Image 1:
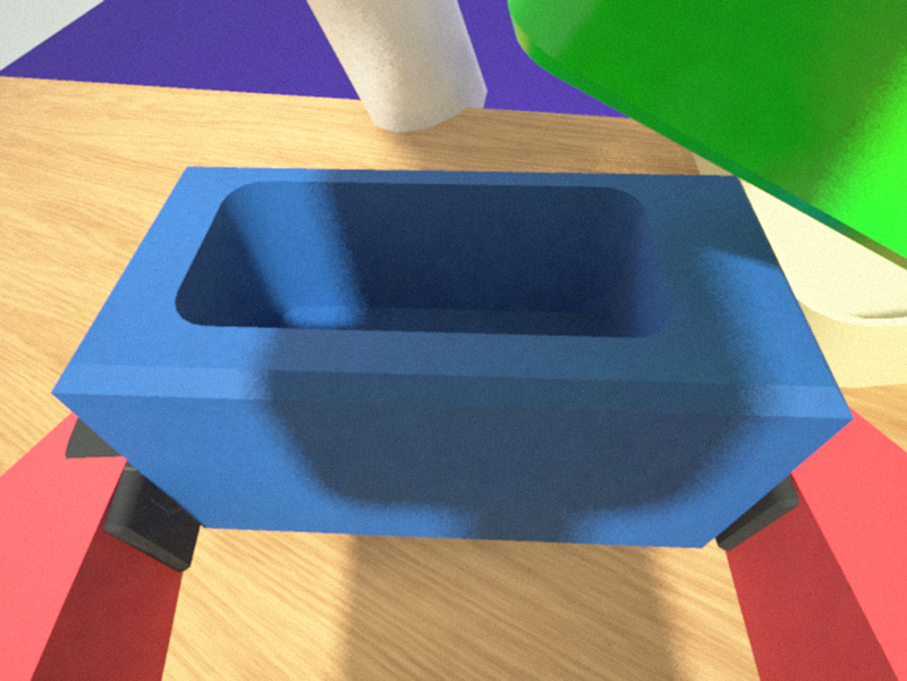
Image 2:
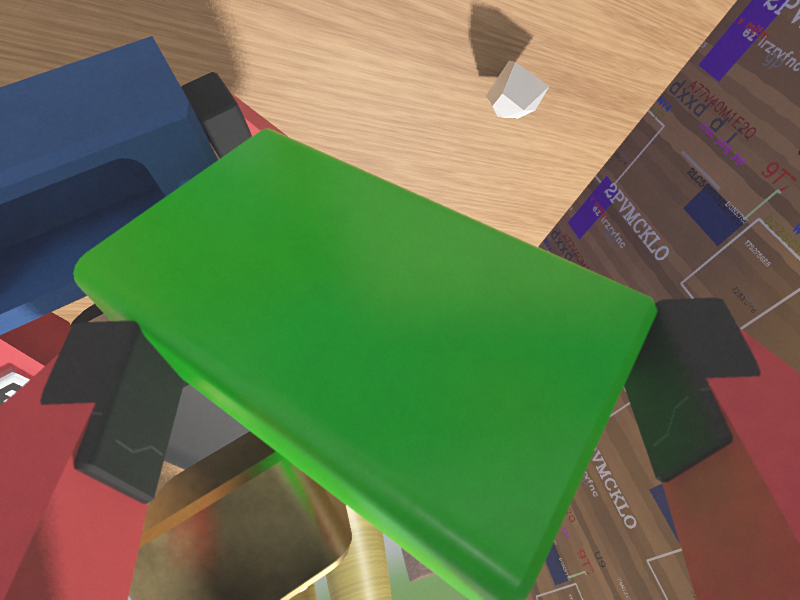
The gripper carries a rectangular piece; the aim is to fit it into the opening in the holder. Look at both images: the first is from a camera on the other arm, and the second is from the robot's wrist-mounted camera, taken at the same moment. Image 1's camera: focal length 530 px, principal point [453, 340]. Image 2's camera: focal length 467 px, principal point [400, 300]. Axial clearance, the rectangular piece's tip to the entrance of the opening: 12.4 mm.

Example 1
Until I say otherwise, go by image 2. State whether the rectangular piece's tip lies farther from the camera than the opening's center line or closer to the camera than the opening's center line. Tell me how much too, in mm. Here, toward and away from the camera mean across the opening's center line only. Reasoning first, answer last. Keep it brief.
Image 2: leading end at [199, 226], opening at [50, 242]
Image 1: leading end at [759, 127], opening at [425, 248]
Let g be the gap along the axis, d the offset away from image 2's camera, and s the offset to the right in image 2
s ≈ 23.3 mm
In image 2 it looks -2.1 mm out along the axis: 0.6 g + 0.79 d - 0.15 s = -2.1
In image 1 it looks 7.1 mm out along the axis: 0.74 g - 0.6 d - 0.29 s = 7.1
Solving: g = 12.5 mm, d = -7.7 mm
Final answer: closer, 7.7 mm
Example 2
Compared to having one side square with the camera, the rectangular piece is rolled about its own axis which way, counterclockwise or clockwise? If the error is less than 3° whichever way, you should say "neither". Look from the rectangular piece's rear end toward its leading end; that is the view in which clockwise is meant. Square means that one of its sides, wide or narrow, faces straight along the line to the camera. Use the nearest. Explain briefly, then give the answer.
Across its leading end, its midline runs from [102, 301] to [277, 166]
Square to the camera, that would run from [138, 322] to [258, 133]
So it's rolled about 26° clockwise
Final answer: clockwise
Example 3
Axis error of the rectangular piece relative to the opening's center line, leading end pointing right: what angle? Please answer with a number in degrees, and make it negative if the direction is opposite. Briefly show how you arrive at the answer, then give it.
Leading end at [199, 226]
50 mm back along its center line: [441, 367]
If it were straight, that would be at [309, 475]
The difference has a component of 156.9 px right
At about 7.34 px/mm, that's 156.9 / 7.34 = 21.4 mm
Its rear end leans asin(21.4 / 50) = 25° that way, so its leading end points left
Final answer: -25
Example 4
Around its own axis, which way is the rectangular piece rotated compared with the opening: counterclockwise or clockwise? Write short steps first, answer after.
Across its leading end, its midline runs from [102, 301] to [277, 166]
Matched to the opening, that would run from [107, 305] to [275, 161]
So it's rolled about 4° clockwise
Final answer: clockwise
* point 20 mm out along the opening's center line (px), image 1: [409, 5]
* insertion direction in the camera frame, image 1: [0.01, 0.62, 0.79]
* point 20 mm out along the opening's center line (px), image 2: [61, 320]
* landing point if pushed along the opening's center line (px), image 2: [183, 188]
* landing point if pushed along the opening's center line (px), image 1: [698, 255]
